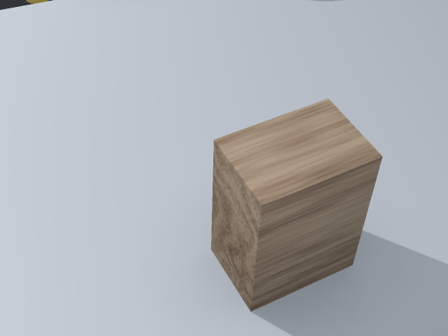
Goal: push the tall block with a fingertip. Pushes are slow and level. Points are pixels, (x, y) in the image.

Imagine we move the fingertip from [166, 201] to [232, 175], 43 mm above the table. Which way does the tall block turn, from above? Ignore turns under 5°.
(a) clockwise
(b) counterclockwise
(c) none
a
